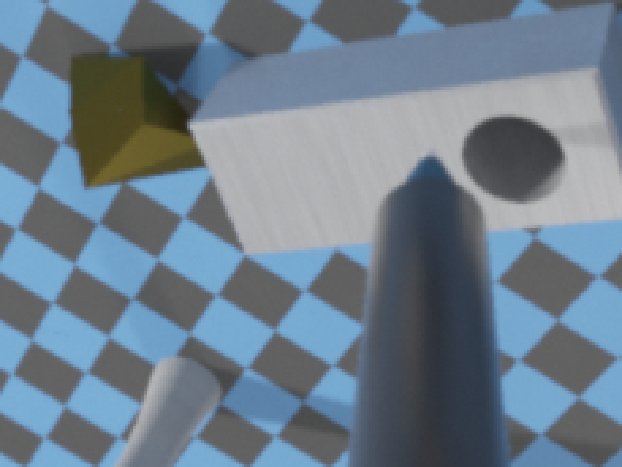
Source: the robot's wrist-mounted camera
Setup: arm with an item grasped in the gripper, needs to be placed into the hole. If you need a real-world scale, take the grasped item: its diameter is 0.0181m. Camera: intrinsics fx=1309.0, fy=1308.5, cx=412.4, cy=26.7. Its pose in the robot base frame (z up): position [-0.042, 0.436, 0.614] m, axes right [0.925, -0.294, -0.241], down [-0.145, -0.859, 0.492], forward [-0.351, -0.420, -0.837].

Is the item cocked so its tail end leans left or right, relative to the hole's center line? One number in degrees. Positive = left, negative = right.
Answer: -8
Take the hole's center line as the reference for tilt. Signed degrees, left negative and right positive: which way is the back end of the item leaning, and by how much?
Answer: +8°
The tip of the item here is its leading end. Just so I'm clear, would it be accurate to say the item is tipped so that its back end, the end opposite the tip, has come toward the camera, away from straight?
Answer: Yes
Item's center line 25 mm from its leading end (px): (430, 205)
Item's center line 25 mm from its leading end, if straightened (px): (396, 237)
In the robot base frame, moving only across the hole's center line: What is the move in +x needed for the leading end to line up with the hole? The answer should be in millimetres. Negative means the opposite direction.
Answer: 12.1
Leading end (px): (430, 153)
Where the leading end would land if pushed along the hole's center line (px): (440, 127)
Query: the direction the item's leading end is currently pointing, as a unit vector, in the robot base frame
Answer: [-0.29, -0.19, -0.94]
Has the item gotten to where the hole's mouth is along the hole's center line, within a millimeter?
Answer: No
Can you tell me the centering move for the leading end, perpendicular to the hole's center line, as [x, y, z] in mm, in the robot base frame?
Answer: [12.1, -9.2, 0.0]
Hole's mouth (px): (513, 160)
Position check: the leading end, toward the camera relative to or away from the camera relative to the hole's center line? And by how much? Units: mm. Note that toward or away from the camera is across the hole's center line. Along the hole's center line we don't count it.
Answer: 1.4 mm toward
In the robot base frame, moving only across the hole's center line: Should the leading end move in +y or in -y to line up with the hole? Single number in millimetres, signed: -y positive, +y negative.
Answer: 9.2
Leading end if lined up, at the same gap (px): (505, 186)
